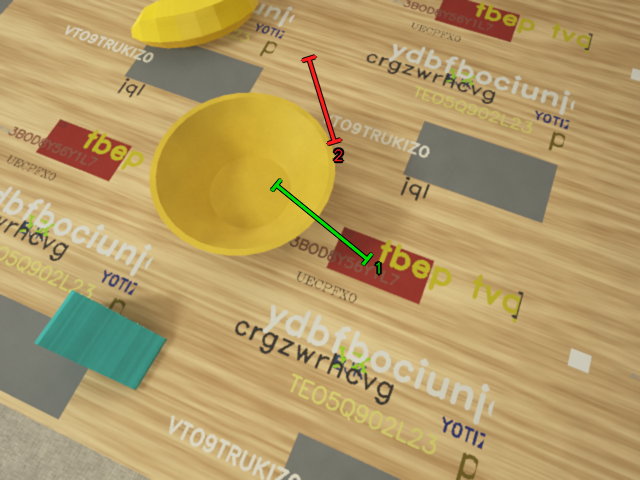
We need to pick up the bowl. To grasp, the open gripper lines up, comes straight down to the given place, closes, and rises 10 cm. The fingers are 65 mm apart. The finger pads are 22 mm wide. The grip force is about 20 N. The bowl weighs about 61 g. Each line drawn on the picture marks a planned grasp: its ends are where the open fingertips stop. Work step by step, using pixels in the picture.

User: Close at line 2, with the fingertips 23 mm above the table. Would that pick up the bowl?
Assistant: Open fingertips: (308, 58) and (334, 141)
Way in: a finger hits the bowl at (328, 141).
Answer: No
